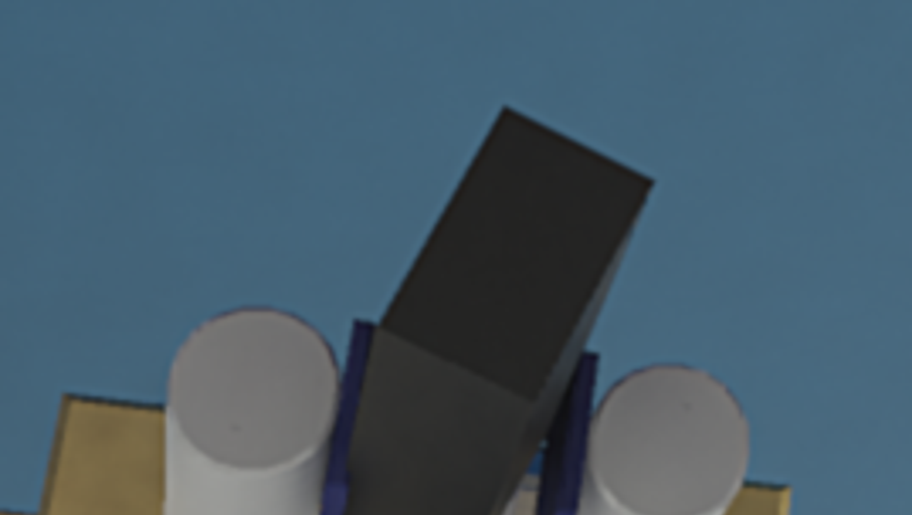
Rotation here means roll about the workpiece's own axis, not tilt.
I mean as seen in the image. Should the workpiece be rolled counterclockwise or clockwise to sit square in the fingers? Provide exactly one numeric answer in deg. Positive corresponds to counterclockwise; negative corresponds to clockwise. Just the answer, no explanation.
19
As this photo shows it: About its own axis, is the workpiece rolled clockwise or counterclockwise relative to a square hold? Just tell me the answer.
Clockwise
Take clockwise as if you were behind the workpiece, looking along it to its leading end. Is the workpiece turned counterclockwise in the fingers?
Yes
